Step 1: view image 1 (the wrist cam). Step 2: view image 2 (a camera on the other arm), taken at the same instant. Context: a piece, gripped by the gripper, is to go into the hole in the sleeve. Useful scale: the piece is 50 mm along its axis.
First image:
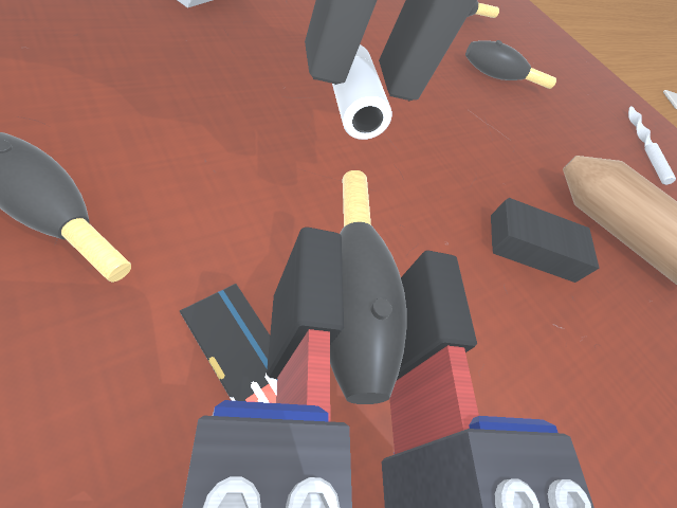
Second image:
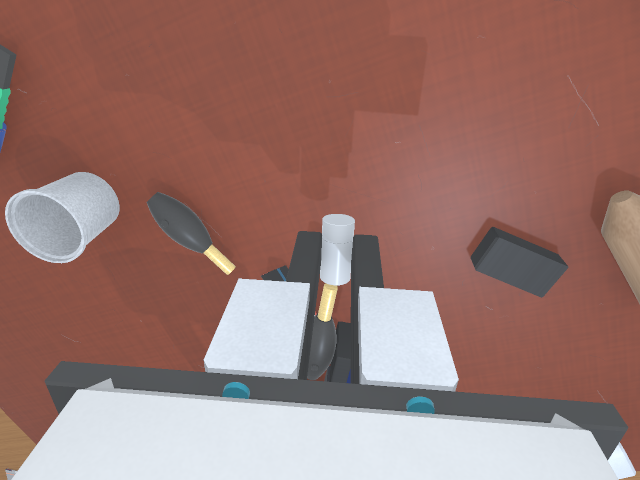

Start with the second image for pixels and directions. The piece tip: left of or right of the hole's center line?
left

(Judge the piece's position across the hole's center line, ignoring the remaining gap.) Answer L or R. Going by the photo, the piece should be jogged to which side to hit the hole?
R

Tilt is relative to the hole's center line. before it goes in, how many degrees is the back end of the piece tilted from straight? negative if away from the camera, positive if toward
-3°

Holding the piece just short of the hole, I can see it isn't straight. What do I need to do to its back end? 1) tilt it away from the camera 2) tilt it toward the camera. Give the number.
2

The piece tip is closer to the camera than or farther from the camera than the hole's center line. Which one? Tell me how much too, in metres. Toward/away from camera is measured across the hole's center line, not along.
farther, 0.0099 m

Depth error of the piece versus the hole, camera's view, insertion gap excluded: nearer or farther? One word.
farther

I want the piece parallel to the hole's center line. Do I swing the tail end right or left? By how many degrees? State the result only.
right, 8°

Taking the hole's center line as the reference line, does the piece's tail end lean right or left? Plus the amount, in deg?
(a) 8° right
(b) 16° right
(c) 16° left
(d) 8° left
d
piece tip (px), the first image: (354, 178)
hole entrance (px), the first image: (367, 119)
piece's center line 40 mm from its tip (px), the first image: (364, 340)
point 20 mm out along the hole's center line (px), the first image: (387, 180)
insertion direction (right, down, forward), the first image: [-0.16, -0.80, 0.57]
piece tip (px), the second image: (330, 286)
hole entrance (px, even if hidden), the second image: (335, 278)
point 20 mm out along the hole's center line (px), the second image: (332, 321)
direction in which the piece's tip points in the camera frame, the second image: [0.17, -0.88, -0.44]
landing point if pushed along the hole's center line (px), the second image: (332, 266)
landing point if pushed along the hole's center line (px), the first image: (347, 152)
